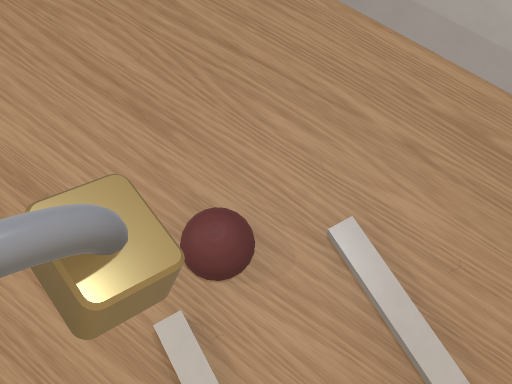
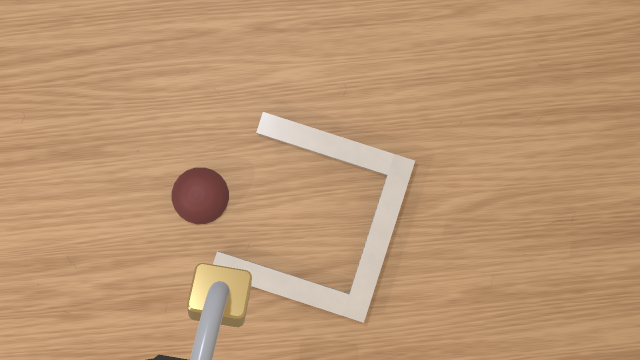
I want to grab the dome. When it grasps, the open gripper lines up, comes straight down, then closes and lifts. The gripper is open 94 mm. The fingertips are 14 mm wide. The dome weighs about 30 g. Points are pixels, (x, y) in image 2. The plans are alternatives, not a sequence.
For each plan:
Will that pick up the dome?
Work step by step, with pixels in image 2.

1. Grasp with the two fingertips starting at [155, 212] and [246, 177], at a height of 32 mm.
Way in: clear.
Between the pads: nothing. They close 3 mm short of it.
Answer: No.

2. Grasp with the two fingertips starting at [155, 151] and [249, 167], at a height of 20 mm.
Way in: clear.
Between the pads: nothing. They close 8 mm to the side of it.
Answer: No.
